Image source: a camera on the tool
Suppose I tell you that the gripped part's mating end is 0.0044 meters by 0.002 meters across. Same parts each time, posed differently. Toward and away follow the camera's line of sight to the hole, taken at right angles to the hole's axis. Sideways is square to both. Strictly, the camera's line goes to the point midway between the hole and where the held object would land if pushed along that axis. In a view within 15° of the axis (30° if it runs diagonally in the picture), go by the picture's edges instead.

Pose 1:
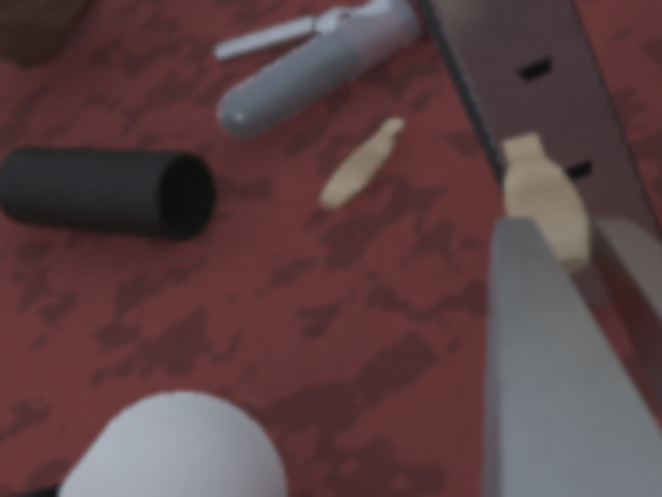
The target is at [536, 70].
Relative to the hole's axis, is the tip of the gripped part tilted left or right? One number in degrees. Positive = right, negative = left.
4
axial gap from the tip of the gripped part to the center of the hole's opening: 17.6 mm

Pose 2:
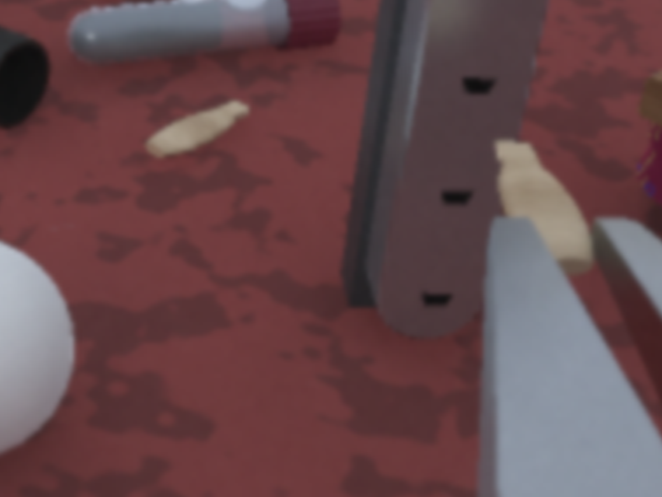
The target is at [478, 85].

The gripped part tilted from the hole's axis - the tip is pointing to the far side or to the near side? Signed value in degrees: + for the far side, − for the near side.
0

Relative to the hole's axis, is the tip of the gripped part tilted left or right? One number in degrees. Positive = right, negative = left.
0
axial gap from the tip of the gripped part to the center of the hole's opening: 17.3 mm
